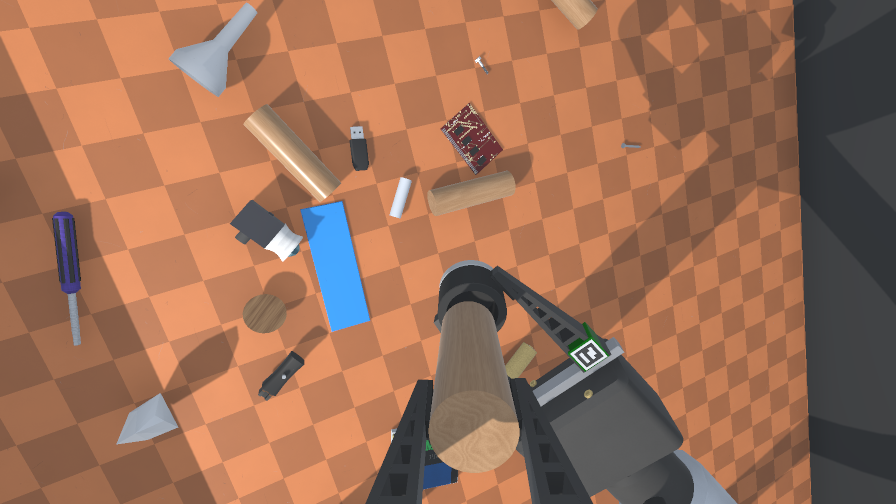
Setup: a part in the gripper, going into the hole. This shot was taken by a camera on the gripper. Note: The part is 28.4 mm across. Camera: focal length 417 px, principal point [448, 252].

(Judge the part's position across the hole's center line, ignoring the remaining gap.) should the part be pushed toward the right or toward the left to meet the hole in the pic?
toward the right
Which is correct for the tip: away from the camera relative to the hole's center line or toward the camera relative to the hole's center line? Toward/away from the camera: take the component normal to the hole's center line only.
Away
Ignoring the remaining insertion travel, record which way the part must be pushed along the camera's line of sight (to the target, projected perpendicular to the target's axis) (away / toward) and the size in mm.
Toward, 3.0 mm
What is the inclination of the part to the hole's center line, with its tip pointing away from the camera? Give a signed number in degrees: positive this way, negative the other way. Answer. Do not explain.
14
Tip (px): [468, 326]
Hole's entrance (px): [472, 313]
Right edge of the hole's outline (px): [498, 312]
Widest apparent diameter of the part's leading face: 53 px
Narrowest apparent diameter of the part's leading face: 50 px
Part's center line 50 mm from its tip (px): [470, 369]
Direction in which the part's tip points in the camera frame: [0.03, -0.18, 0.98]
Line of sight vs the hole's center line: 33°
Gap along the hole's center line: 8.0 mm
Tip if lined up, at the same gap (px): [472, 321]
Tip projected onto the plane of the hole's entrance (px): [468, 318]
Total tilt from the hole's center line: 14°
